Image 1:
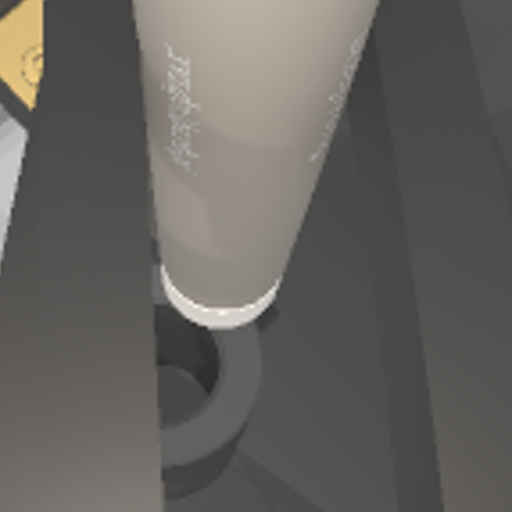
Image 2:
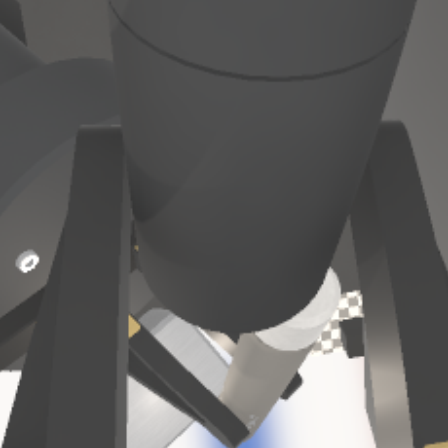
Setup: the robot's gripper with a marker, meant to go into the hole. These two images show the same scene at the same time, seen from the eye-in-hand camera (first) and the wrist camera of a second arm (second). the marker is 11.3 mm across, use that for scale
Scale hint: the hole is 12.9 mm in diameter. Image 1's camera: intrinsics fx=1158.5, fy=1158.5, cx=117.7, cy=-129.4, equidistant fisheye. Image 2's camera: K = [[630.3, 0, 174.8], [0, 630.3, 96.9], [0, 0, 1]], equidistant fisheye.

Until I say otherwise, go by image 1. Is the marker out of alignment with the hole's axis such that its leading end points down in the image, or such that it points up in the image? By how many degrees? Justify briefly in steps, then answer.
Leading end at (221, 273)
50 mm back along its center line: (243, 90)
If it were straight, that would be at (250, 48)
The difference has a component of 40.9 px down in the image
At about 15.86 px/mm, that's 40.9 / 15.86 = 2.6 mm
Its back end leans asin(2.6 / 50) = 3° that way, so its leading end points up in the image
Final answer: up, 3°
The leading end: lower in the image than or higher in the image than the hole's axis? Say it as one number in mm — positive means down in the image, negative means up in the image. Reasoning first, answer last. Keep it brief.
Leading end at (221, 273), hole at (156, 362)
Gap along the axis ≈ 10.3 mm
Pushed straight in, it lands at (217, 297)
Its miss has a component of 62.7 px up in the image
Scale that way ≈ 9.2 px/mm
Offset = 62.7 / 9.2 = 6.8 mm
Final answer: -6.8
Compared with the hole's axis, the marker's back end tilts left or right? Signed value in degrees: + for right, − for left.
-1
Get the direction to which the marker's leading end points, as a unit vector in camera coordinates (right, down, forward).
[0.06, 0.53, 0.85]
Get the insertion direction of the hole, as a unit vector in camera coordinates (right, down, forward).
[0.05, 0.57, 0.82]
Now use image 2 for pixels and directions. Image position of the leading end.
(301, 286)
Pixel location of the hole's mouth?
(234, 246)
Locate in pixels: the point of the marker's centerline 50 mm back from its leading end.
(251, 389)
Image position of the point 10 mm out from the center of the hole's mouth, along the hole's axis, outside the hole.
(229, 285)
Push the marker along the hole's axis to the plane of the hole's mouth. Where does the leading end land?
(313, 246)
